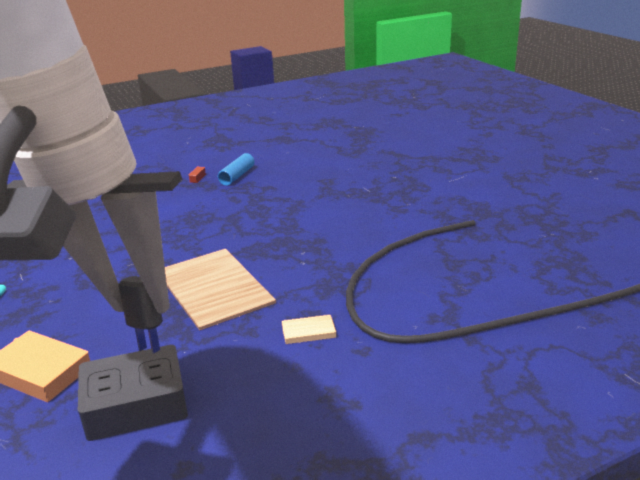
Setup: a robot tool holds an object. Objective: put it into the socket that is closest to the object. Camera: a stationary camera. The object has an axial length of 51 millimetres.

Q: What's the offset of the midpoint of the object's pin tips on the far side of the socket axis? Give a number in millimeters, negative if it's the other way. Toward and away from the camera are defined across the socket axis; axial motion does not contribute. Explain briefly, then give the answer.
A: Tip at (149, 350), socket at (155, 371)
Gap along the axis ≈ 16.2 mm
Pushed straight in, it lands at (153, 369)
Its miss has a component of 3.0 px further from the camera
Scale that way ≈ 0.9 px/mm
Offset = 3.0 / 0.9 = 3.3 mm
Final answer: 3.3

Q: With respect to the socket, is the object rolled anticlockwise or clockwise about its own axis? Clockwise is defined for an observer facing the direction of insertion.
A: Anticlockwise

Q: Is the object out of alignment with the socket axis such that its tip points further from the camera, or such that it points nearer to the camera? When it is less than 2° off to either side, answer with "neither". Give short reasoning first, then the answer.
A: If it were straight, the object would be seen about 54° from end-on
It's seen about 69° from end-on
Its tail end leans 69 - 54 = 15° further from the camera, so its tip points nearer to the camera
Final answer: Nearer

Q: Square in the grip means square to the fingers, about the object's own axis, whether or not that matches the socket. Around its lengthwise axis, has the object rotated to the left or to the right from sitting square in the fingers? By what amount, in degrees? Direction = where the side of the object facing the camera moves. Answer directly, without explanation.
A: 12° left

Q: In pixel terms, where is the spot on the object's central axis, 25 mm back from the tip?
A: (143, 316)

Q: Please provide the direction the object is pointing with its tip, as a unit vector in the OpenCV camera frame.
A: [0.11, 0.97, 0.24]

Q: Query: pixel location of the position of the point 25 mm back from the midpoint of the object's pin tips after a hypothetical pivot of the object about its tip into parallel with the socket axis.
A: (143, 320)
